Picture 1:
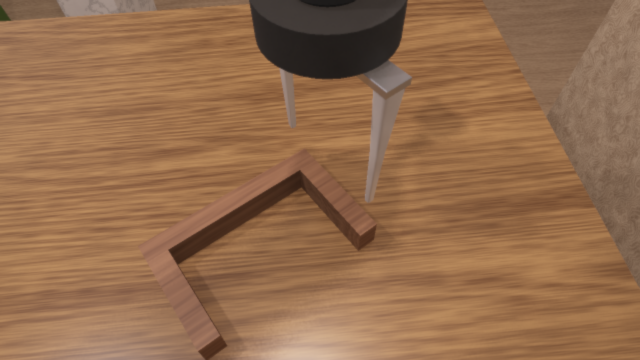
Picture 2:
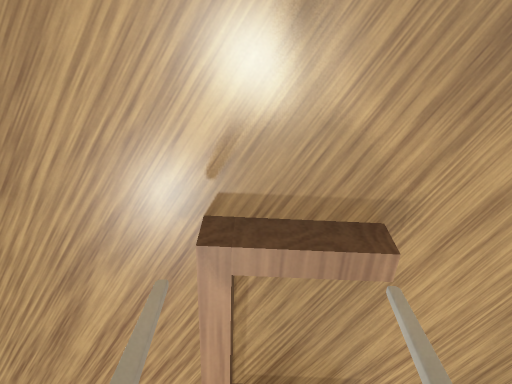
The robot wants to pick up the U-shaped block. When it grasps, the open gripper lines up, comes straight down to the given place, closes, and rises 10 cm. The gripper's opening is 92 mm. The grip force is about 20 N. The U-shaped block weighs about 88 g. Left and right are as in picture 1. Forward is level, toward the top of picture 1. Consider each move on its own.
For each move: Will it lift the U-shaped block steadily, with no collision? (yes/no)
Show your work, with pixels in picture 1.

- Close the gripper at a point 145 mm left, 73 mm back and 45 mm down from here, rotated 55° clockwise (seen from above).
Open fingertips: (115, 325) and (173, 220)
Their height above the table: 5 mm
Way in: clear.
The fingers overlap it by 22 mm from their tips.
They only catch its edge, so the first finger pushes it aside.
Answer: no

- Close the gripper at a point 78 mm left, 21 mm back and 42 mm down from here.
Open fingertips: (211, 177) and (268, 249)
Their height above the table: 7 mm
Way in: clear.
The fingers overlap it by 20 mm from their tips.
Width at the pads: 16 mm
Once gripped, the pads press on it head-on.
Weight: about 88 g
Center of mass: (250, 229), 25 mm horizontally from the middle of where it's gripped
The pads can hold that.
Answer: yes

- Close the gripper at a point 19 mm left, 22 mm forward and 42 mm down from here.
Open fingertips: (278, 140) and (339, 203)
Their height above the table: 7 mm
Way in: a finger hits the U-shaped block at (340, 195).
Answer: no

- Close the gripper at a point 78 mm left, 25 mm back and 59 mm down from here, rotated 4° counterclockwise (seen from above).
Open fingertips: (211, 192) and (272, 260)
Their height above the table: -9 mm
Way in: a finger hits the table at (270, 256).
Answer: no

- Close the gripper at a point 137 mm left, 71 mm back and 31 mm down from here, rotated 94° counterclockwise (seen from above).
Open fingertips: (96, 299) and (202, 224)
Their height above the table: 19 mm
Way in: a finger hits the U-shaped block at (205, 218).
Answer: no
